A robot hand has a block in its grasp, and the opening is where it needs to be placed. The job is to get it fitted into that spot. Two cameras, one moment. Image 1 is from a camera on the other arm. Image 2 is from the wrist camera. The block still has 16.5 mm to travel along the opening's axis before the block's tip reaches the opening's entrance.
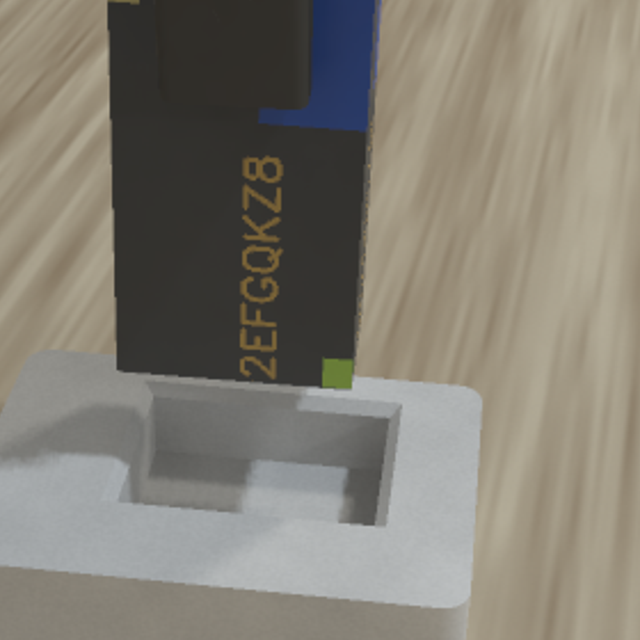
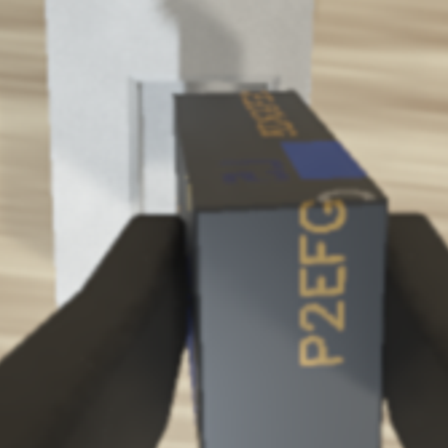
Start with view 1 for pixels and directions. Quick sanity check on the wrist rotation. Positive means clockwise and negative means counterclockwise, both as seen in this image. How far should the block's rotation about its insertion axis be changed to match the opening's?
1.6°
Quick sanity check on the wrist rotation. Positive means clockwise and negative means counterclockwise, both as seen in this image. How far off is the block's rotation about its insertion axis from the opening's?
-1.6°
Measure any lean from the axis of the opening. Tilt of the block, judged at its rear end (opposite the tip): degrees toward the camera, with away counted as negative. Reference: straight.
-5.1°
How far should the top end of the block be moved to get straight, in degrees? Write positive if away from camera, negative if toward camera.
-5.1°
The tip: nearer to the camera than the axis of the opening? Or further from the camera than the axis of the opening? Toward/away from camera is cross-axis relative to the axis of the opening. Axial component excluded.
Further
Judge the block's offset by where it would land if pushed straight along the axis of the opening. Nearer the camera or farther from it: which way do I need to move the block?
Nearer the camera.
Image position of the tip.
(243, 345)
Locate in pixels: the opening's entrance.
(258, 449)
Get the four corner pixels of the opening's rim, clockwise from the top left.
(153, 387), (390, 409), (375, 518), (115, 493)
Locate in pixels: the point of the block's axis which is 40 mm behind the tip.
(248, 122)
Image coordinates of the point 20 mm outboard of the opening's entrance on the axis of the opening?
(258, 353)
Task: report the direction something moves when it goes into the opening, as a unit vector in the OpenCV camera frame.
[-0.04, 0.82, 0.57]
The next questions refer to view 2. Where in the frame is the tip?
(235, 180)
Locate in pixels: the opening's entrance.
(203, 175)
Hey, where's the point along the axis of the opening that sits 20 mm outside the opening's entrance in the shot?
(200, 201)
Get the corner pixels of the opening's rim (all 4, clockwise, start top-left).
(136, 82), (270, 84), (266, 264), (139, 263)
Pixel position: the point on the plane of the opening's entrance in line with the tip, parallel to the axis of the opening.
(234, 160)
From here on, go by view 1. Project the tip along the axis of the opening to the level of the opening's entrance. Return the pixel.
(244, 422)
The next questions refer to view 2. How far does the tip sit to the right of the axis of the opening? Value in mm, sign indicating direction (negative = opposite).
+7.2
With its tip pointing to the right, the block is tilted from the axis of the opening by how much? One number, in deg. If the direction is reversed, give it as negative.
-5.2
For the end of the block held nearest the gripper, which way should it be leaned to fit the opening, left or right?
left
